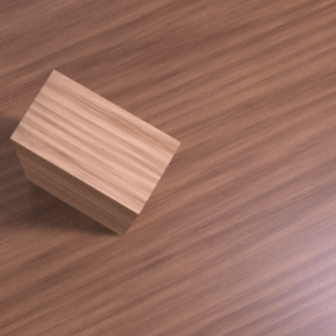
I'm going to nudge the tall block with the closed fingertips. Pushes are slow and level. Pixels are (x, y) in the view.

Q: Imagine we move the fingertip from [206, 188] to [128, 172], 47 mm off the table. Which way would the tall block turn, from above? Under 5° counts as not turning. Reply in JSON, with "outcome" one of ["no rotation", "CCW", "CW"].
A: {"outcome": "no rotation"}
